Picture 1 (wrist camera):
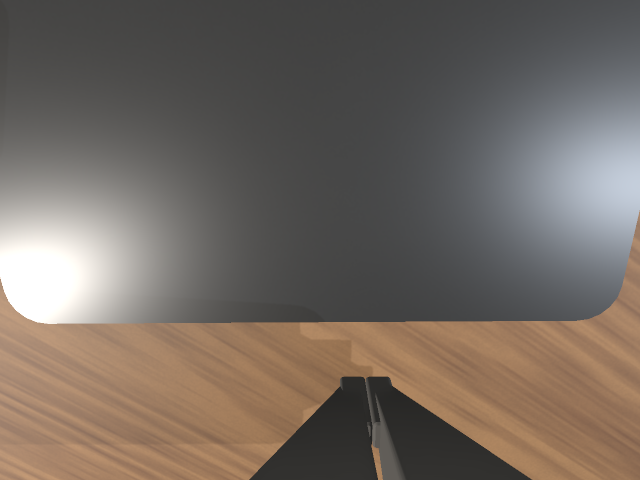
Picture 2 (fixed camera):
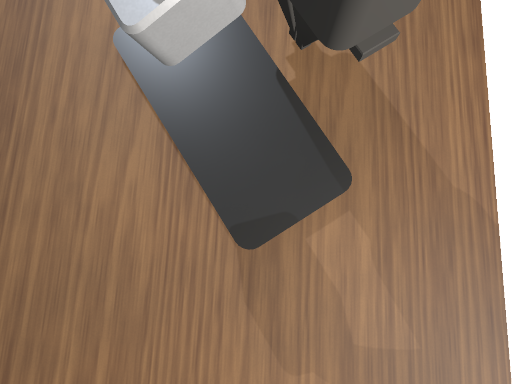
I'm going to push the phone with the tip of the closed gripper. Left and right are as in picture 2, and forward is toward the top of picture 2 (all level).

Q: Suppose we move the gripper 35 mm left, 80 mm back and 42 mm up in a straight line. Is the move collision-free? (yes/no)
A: yes
